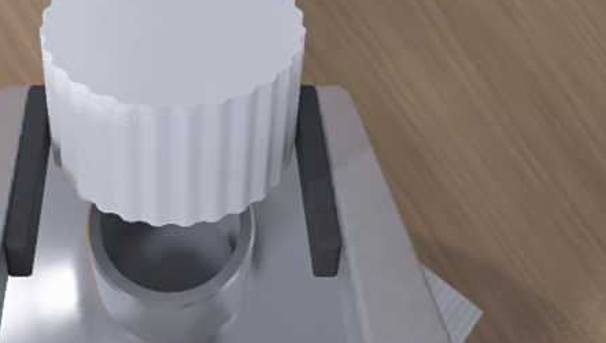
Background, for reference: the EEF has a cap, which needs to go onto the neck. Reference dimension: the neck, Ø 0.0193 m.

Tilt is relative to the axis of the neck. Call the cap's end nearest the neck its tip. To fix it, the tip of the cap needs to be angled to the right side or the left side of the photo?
It needs to be angled to the right side.
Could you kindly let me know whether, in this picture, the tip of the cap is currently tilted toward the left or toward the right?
The tip is tilted toward the left.
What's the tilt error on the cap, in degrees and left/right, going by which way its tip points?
2° left
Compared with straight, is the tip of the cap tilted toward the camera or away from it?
The tip is tilted 22° toward the camera.
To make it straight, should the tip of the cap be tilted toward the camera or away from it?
The tip should be tilted 22° away from the camera.
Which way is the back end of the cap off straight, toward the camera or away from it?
Away from the camera, by 22°.
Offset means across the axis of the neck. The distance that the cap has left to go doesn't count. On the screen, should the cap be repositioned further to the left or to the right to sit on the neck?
It should be repositioned further to the left.
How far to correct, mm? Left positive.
0.7 mm
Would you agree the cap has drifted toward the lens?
No
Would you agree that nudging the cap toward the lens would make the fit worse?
No
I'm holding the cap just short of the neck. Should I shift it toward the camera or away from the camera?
I should shift it toward the camera.
